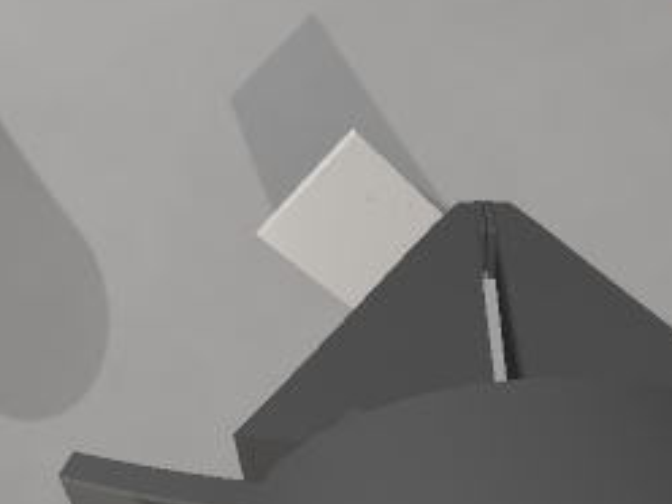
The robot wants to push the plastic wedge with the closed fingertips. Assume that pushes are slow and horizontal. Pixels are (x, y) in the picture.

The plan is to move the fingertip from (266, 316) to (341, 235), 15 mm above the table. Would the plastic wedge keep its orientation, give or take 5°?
Yes.
